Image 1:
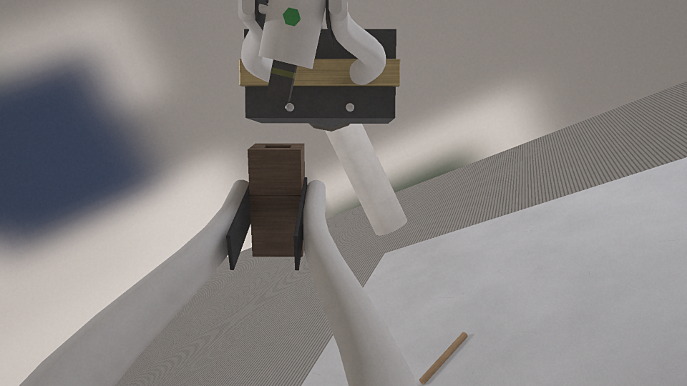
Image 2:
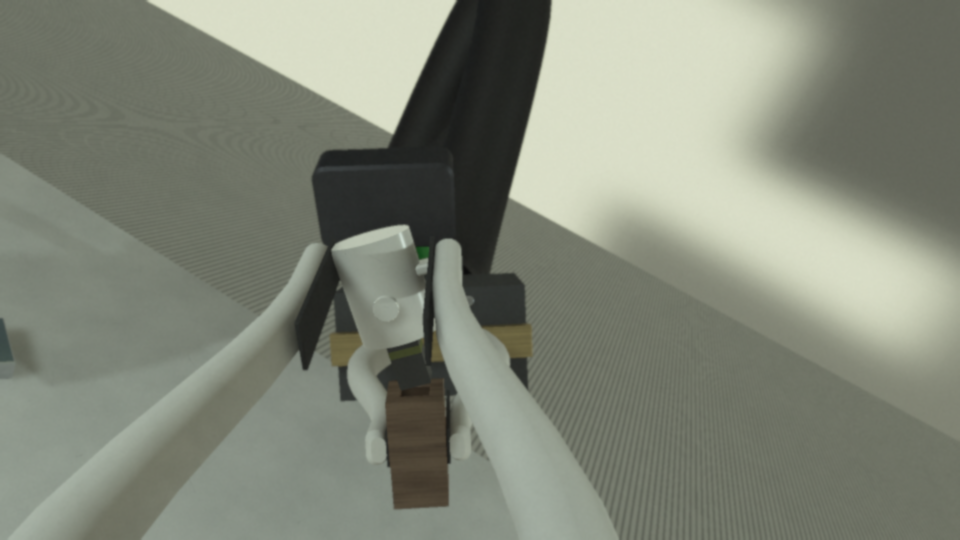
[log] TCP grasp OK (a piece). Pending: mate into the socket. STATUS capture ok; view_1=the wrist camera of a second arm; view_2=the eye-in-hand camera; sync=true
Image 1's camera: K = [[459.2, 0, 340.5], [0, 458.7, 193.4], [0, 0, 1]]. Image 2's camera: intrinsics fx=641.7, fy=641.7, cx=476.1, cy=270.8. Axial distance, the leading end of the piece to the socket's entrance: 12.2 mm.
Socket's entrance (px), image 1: [277, 146]
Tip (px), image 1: [278, 99]
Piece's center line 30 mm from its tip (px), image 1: [297, 2]
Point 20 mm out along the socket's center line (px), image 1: [275, 74]
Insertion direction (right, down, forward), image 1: [0.00, 0.97, 0.25]
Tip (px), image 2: [416, 381]
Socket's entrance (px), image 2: [415, 390]
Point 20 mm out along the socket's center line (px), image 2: [410, 318]
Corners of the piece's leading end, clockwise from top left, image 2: [402, 380], [432, 372], [431, 383], [400, 390]
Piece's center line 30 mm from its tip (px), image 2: [376, 258]
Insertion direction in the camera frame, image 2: [0.03, 0.95, 0.30]
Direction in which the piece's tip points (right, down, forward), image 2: [0.26, 0.92, 0.30]
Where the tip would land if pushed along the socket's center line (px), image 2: [419, 429]
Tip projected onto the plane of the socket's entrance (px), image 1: [279, 137]

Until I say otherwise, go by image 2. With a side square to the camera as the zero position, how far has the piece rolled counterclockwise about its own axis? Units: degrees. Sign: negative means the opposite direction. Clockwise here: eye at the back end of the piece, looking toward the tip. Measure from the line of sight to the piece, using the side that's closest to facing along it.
-12

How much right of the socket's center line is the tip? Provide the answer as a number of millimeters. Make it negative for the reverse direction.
0

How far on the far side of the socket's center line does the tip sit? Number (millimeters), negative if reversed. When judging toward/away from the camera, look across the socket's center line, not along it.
-19

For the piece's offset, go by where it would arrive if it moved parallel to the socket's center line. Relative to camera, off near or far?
Near

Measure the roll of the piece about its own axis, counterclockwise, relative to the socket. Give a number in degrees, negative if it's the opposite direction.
-1

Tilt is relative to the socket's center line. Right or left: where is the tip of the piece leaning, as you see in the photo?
right

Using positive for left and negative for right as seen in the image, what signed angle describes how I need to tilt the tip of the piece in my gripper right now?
13°

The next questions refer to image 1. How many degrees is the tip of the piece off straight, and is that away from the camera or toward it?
2°, away from the camera

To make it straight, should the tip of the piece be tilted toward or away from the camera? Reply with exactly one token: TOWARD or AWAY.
TOWARD
